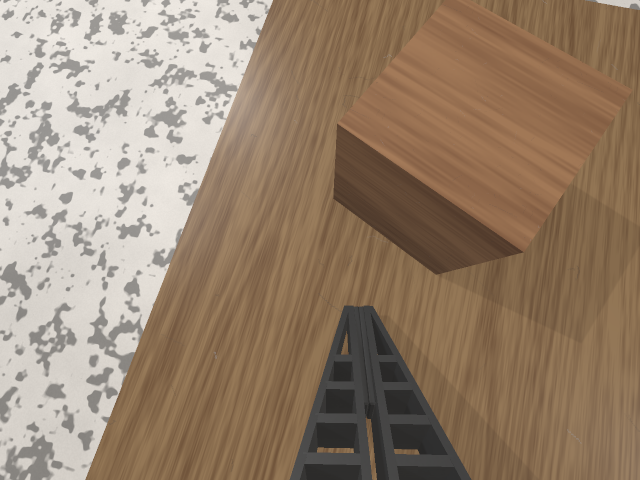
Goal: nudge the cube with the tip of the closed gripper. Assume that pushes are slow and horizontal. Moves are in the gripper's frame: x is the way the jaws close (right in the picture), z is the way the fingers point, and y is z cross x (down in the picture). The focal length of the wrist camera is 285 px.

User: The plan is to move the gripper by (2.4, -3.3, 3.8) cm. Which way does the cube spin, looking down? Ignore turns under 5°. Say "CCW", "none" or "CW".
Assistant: none
